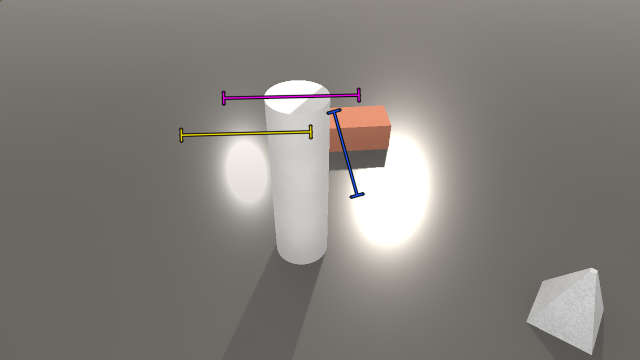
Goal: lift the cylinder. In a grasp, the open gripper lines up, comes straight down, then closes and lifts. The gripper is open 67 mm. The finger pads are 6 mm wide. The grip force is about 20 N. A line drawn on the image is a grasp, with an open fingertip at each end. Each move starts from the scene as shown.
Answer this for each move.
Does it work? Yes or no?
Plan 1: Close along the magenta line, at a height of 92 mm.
No
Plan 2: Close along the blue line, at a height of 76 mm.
No
